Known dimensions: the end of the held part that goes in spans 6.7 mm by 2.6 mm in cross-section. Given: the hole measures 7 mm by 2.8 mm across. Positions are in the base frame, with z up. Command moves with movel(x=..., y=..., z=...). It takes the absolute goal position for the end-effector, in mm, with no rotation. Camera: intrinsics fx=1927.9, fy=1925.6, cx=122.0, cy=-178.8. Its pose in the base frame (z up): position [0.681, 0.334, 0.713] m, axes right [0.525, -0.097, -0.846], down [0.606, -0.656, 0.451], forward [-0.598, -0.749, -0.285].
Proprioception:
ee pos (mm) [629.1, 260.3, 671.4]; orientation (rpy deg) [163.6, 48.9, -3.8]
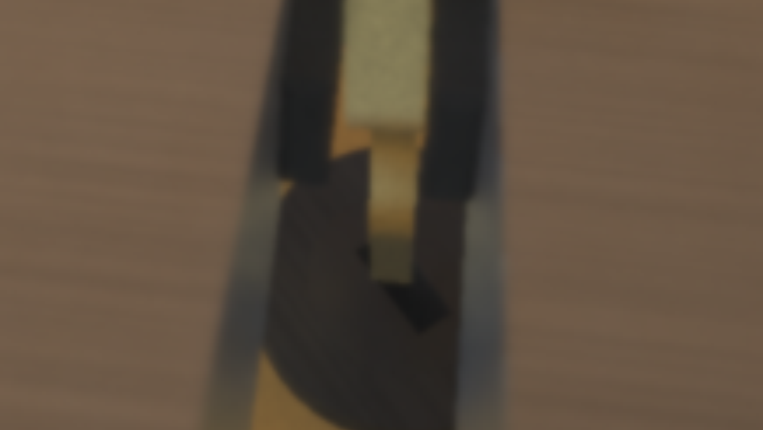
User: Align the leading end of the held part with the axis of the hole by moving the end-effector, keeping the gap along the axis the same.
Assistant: movel(x=629.1, y=260.3, z=670.1)
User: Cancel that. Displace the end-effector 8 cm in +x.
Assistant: movel(x=709.1, y=260.3, z=671.4)
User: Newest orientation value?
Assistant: [163.6, 48.9, -3.8]
